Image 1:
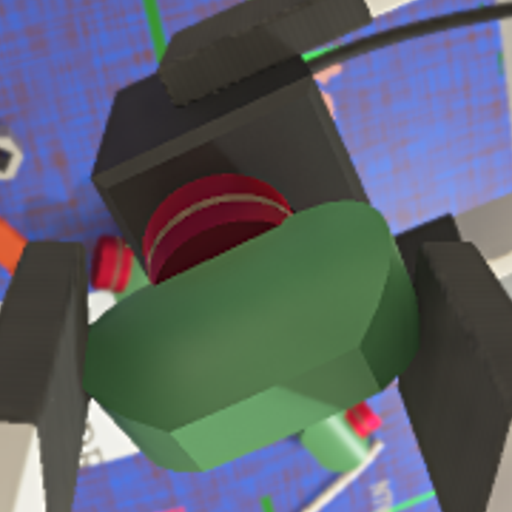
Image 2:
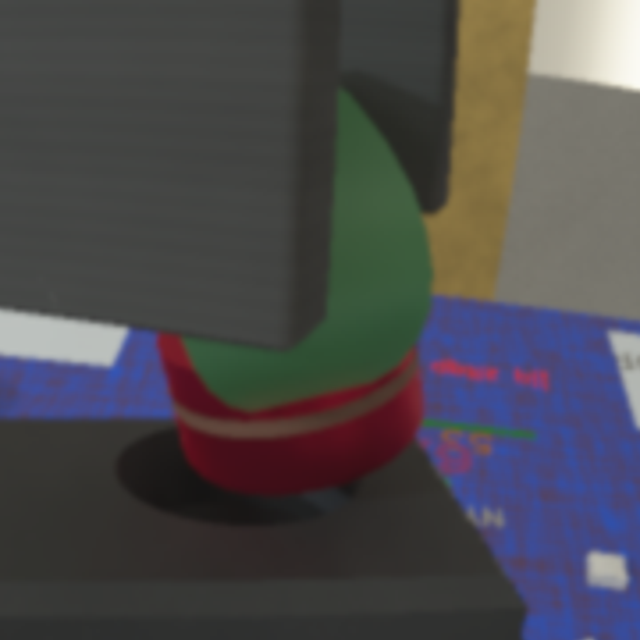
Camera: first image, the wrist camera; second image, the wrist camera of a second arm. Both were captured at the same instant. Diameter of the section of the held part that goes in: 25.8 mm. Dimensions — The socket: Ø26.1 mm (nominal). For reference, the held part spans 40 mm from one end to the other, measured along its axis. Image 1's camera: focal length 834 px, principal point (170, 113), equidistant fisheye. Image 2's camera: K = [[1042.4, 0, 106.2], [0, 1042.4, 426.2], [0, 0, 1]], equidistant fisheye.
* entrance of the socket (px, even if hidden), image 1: (237, 256)
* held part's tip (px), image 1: (218, 234)
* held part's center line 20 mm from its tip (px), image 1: (245, 314)
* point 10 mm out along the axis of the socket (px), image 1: (240, 283)
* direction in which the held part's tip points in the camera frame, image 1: [-0.16, -0.48, 0.86]
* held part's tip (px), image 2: (305, 431)
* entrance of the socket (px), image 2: (238, 468)
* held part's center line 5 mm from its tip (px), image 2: (297, 389)
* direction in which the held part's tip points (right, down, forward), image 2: [0.26, 0.87, 0.43]
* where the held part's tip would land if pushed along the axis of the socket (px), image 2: (303, 466)
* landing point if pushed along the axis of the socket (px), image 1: (217, 224)
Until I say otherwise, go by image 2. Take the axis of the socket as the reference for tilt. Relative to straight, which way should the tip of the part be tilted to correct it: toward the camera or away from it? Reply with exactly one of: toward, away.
toward
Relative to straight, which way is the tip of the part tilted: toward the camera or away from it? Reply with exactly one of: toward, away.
away
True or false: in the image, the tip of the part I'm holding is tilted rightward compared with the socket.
True
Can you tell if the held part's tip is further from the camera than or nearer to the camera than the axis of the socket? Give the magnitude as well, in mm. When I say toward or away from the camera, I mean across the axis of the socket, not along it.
further, 1.7 mm
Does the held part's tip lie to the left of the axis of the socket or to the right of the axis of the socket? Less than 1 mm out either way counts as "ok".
right
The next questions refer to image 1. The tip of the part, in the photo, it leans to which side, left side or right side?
left
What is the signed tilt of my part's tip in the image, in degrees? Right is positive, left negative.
-8.6°
